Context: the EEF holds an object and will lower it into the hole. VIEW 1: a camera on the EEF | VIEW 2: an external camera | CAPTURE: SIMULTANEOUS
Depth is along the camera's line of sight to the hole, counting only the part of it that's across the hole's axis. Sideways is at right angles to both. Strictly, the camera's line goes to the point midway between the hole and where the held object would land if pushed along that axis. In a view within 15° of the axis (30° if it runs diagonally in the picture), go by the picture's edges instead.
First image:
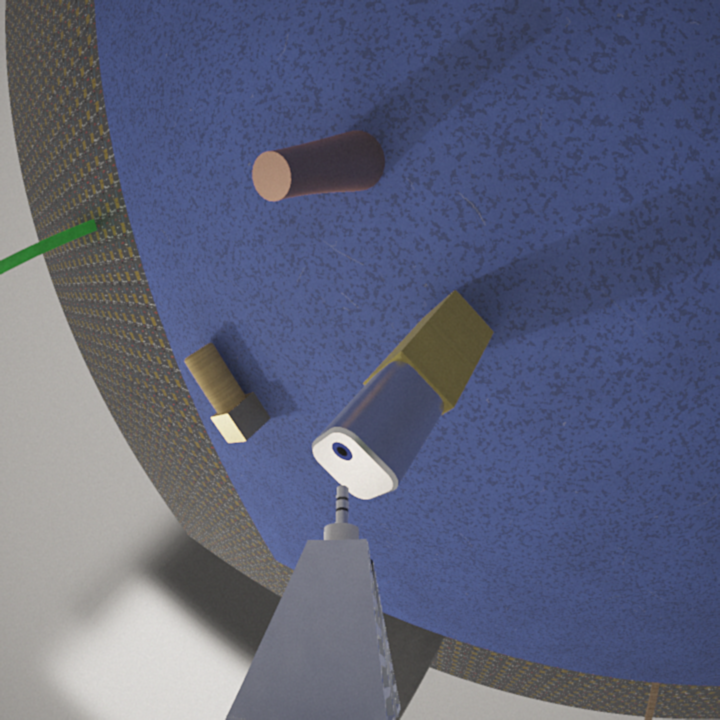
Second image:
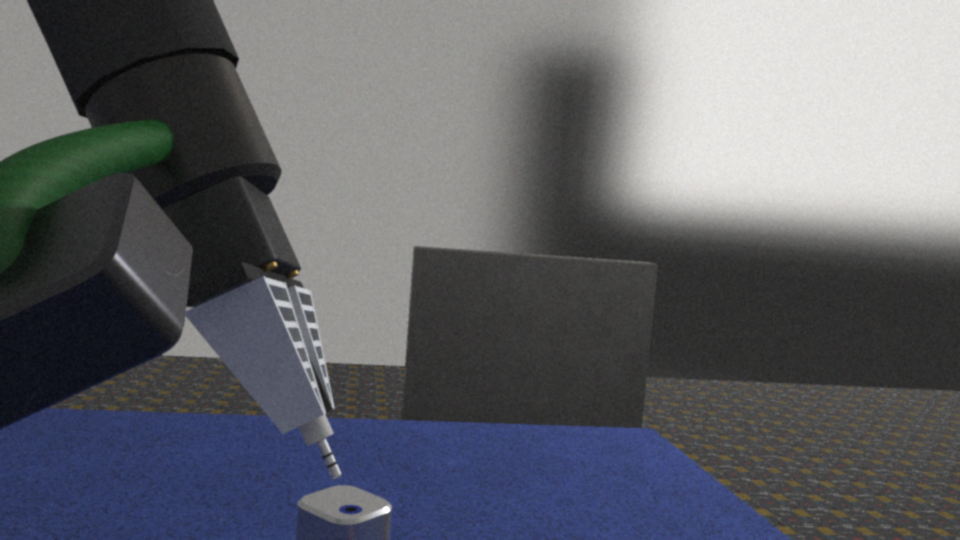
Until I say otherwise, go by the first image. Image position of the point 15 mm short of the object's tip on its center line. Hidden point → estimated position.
(341, 532)

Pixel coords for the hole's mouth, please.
(342, 451)

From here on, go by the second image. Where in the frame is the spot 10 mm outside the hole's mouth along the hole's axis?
(352, 480)

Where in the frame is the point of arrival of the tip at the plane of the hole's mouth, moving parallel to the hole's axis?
(335, 503)

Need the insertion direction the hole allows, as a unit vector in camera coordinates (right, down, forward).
[-0.08, 0.99, 0.08]

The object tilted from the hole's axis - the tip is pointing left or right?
right

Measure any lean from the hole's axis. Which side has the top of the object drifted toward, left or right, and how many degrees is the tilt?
Left, 28°

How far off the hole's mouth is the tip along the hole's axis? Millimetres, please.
9.2 mm

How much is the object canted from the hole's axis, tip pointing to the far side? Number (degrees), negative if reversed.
-14

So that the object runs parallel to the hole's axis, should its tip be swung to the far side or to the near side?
far side

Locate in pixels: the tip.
(337, 477)

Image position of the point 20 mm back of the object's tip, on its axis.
(313, 423)

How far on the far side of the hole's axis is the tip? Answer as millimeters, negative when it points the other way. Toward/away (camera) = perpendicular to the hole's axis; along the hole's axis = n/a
4.7

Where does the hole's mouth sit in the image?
(350, 509)

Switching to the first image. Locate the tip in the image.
(342, 486)

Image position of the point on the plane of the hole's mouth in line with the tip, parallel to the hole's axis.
(358, 466)

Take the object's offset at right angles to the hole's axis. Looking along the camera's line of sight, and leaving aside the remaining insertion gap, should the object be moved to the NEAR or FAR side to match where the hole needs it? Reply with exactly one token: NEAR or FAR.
NEAR

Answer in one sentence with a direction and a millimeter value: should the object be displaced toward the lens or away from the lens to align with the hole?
It should be displaced 1.0 mm toward the lens.
